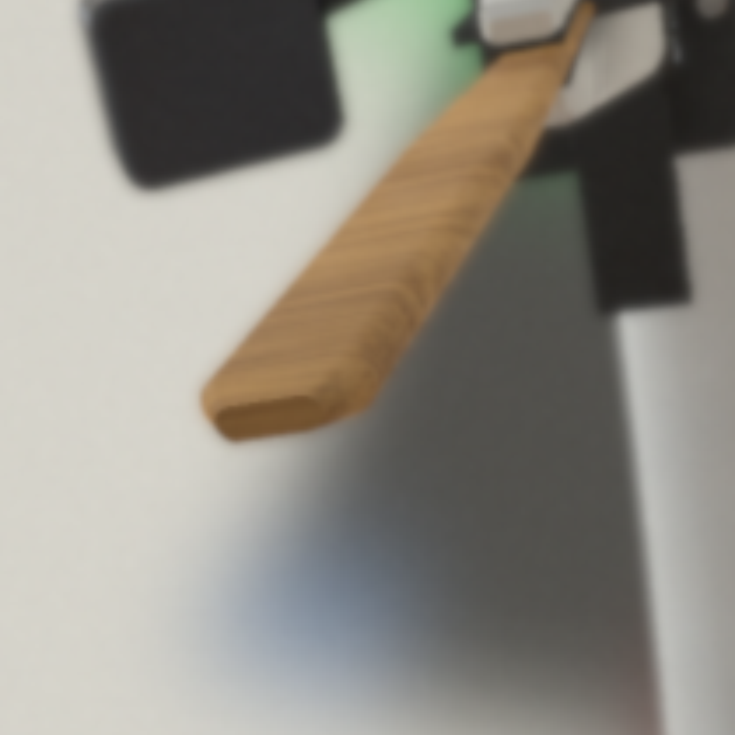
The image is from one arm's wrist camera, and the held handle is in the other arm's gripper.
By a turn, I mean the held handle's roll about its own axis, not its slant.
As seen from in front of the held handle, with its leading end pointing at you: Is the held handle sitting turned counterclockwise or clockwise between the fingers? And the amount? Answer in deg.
counterclockwise, 4 degrees
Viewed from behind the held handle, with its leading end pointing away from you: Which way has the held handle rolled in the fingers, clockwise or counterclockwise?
clockwise
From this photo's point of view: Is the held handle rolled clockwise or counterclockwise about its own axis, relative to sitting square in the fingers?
counterclockwise
